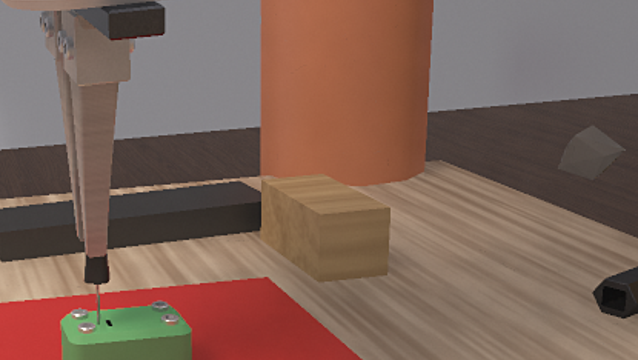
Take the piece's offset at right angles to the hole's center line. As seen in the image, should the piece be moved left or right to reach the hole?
Right

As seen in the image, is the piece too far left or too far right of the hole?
Too far left
